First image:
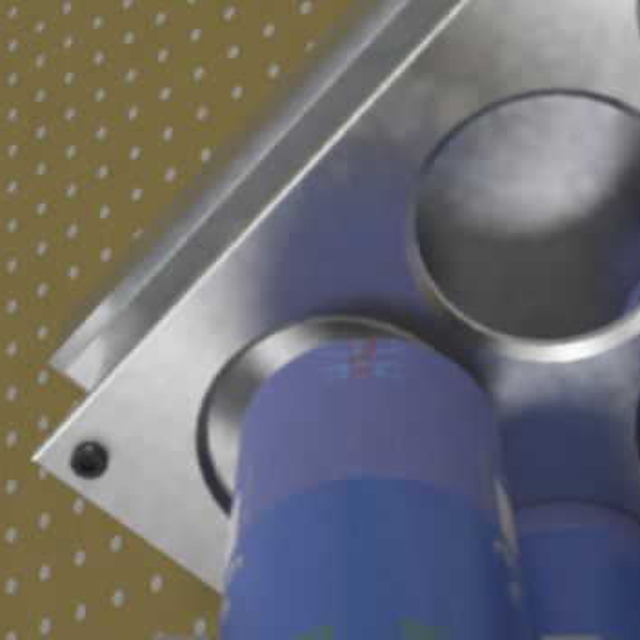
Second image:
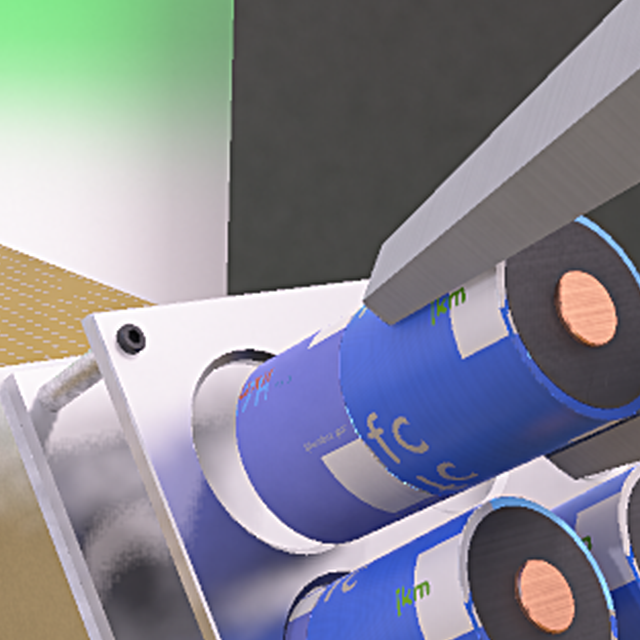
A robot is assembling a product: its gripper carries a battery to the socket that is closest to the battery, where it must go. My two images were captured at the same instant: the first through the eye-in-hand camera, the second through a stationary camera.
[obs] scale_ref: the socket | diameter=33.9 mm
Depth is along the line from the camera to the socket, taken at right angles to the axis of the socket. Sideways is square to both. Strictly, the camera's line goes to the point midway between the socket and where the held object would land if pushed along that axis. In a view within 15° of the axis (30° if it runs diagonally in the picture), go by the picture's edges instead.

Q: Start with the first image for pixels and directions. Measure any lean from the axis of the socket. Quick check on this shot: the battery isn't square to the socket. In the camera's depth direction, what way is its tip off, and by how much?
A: Toward the camera, 5°
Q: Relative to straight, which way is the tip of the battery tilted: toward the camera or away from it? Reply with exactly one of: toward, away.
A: toward
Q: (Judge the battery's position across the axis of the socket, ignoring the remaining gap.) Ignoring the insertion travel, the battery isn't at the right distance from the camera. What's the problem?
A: It's too close to the camera.
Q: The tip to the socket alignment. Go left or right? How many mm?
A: left, 4.1 mm
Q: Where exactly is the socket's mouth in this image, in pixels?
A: (336, 442)
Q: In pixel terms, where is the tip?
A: (369, 446)
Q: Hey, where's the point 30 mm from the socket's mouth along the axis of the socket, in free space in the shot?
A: (332, 594)
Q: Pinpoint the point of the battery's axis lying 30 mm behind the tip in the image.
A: (373, 619)
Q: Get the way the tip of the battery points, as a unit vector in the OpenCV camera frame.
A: [-0.02, -0.40, 0.92]
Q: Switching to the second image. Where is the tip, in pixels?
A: (314, 449)
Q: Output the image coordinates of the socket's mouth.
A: (279, 450)
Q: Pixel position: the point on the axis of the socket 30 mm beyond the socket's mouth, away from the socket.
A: (401, 375)
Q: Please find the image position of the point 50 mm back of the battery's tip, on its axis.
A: (527, 338)
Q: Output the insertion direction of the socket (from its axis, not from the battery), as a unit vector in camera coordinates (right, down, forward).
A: [-0.59, 0.37, 0.72]
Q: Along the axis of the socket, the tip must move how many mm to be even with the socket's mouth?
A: 3.5 mm
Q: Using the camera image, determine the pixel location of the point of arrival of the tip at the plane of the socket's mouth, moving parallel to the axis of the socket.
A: (300, 457)
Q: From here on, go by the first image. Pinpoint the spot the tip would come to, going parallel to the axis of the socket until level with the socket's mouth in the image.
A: (368, 430)
